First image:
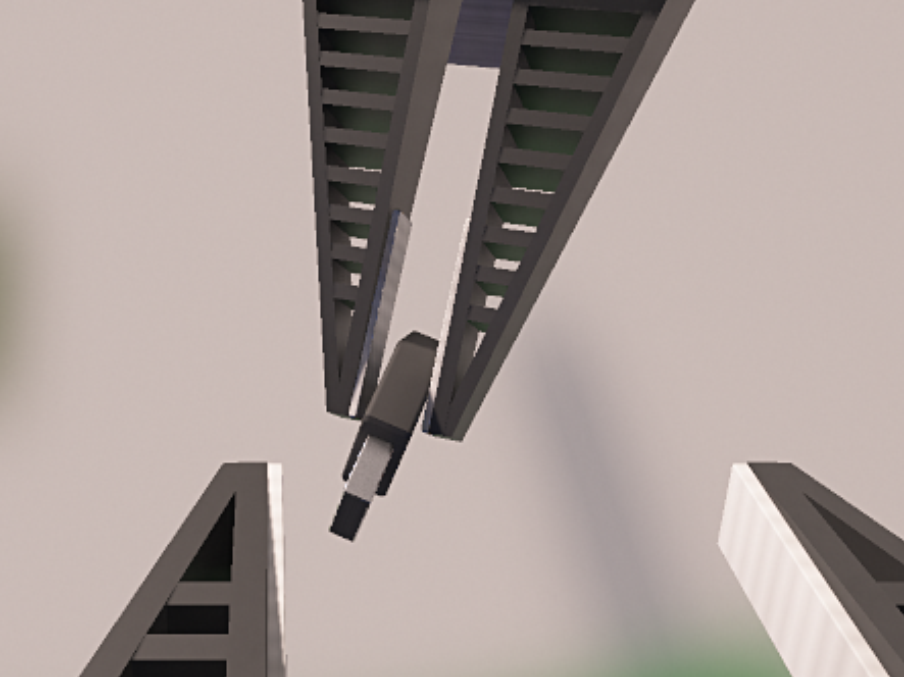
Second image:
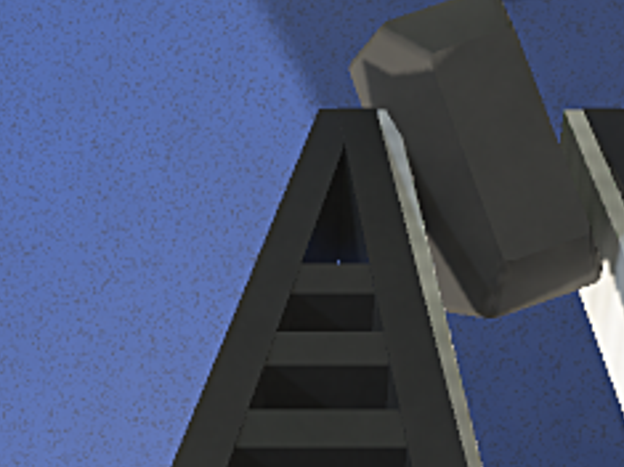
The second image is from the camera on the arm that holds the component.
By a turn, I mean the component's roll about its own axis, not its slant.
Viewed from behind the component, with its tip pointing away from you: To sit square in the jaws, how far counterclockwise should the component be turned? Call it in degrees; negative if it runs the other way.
-19

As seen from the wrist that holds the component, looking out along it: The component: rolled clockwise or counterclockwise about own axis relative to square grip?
Counterclockwise

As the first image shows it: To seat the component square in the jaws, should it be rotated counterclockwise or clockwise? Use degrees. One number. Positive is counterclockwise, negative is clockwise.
19
